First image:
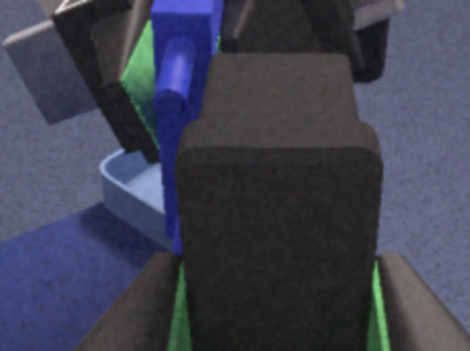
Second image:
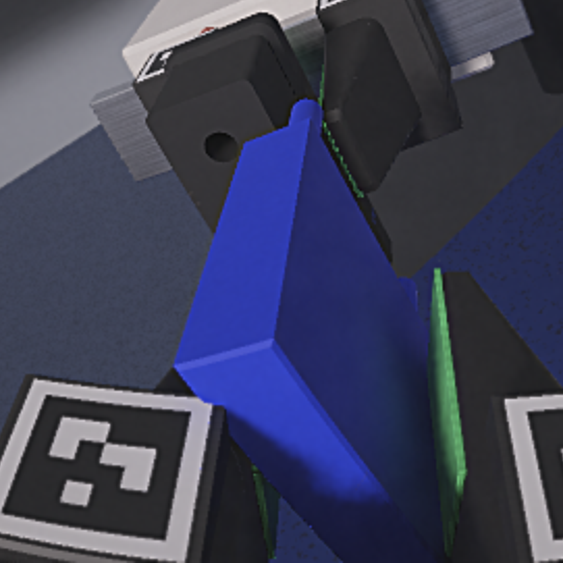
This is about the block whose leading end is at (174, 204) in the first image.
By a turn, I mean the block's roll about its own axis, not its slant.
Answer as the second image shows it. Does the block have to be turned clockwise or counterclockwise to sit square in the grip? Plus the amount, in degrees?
25 degrees clockwise

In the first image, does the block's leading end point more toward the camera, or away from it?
toward
